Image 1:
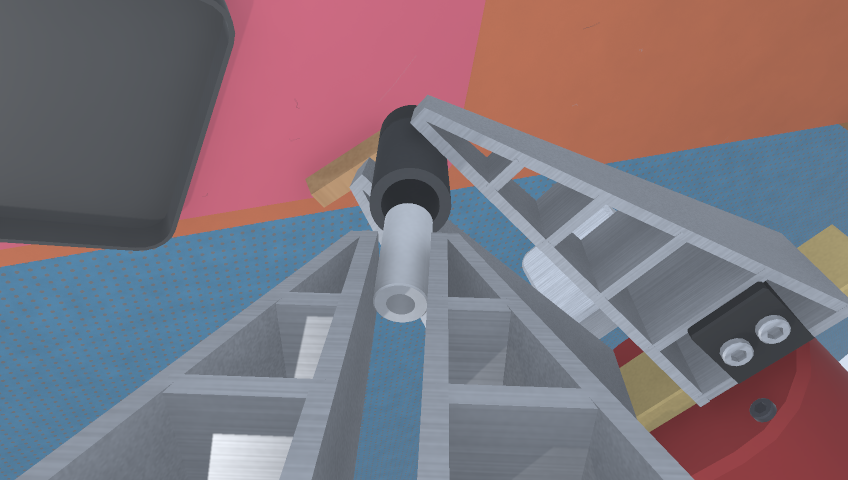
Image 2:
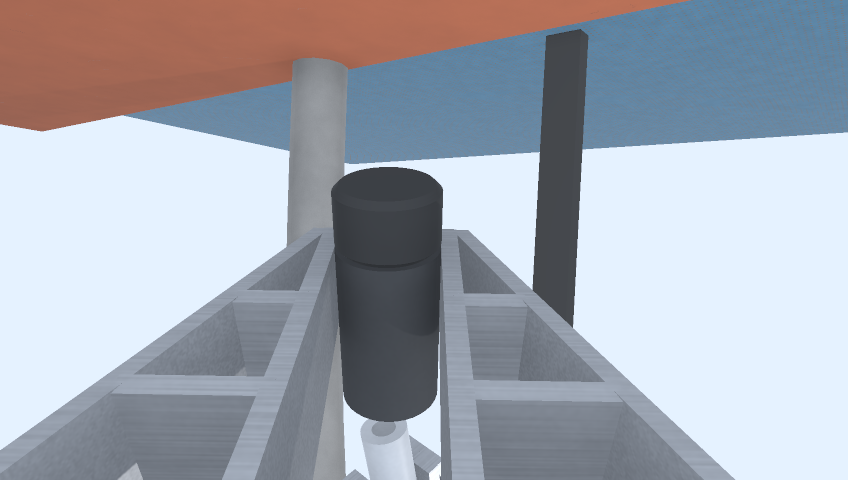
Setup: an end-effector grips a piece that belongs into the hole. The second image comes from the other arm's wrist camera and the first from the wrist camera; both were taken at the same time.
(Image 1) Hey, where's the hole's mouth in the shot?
(410, 205)
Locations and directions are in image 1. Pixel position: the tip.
(408, 222)
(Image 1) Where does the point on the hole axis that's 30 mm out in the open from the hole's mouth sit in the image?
(407, 308)
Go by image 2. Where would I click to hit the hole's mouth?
(390, 388)
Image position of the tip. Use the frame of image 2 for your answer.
(383, 428)
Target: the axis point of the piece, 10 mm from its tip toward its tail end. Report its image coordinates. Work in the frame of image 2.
(392, 473)
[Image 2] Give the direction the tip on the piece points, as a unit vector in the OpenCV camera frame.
[-0.13, -0.92, -0.38]
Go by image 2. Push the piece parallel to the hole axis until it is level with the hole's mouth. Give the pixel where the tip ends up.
(382, 382)
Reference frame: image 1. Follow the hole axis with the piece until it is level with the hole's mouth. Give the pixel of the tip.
(409, 195)
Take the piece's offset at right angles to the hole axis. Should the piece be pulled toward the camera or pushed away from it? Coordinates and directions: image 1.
pushed
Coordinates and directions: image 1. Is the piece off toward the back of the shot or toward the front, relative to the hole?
Toward the front
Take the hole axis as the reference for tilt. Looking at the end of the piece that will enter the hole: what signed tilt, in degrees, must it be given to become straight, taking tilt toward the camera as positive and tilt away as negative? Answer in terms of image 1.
-8.4°
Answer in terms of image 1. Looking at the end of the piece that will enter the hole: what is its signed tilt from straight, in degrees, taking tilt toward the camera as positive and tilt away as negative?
8.4°
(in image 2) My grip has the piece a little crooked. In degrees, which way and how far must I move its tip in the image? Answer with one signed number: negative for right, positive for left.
-7.7°
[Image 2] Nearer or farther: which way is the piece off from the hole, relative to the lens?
Farther
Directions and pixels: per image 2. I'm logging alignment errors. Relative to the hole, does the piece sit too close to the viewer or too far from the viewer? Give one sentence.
It sits too far from the viewer.
